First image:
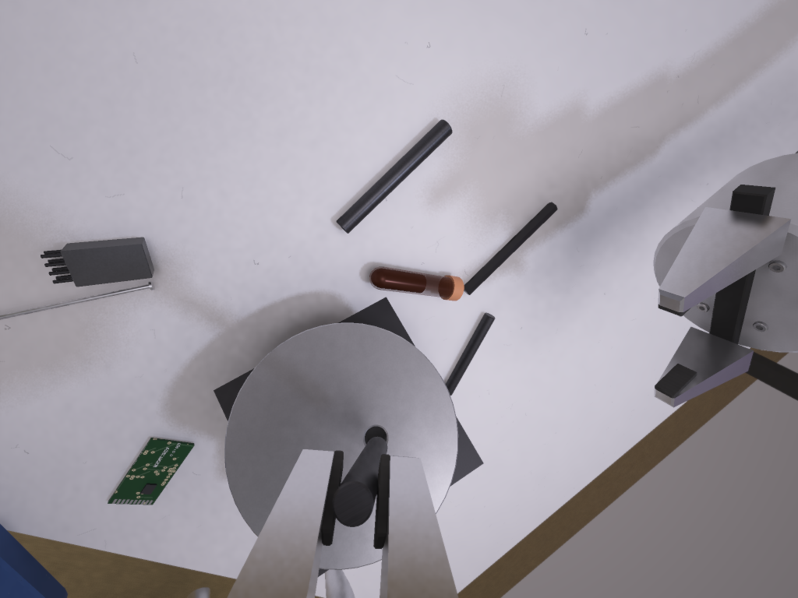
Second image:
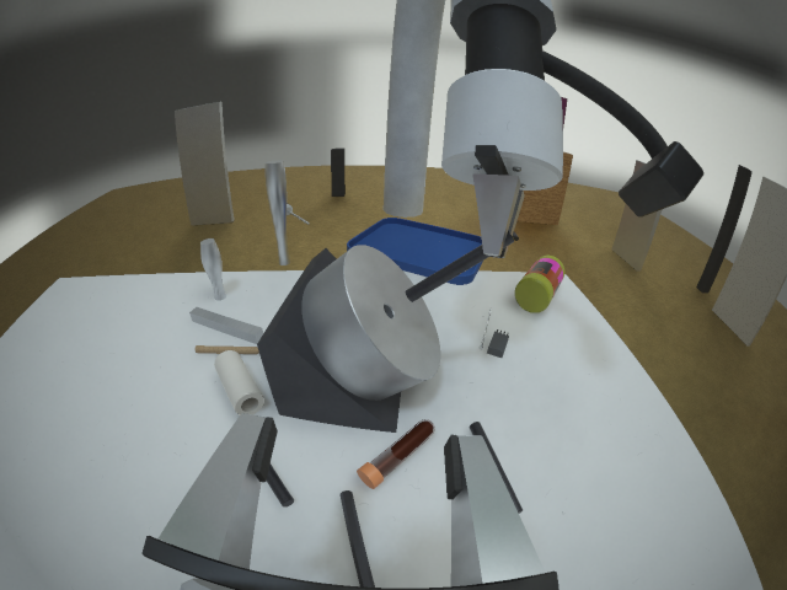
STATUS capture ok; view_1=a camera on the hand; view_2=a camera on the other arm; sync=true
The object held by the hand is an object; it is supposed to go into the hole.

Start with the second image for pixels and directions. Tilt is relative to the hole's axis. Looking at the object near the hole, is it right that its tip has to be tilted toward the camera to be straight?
No
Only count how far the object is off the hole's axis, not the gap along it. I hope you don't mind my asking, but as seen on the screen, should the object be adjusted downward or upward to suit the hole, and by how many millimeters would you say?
Downward, 1 mm
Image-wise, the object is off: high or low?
High
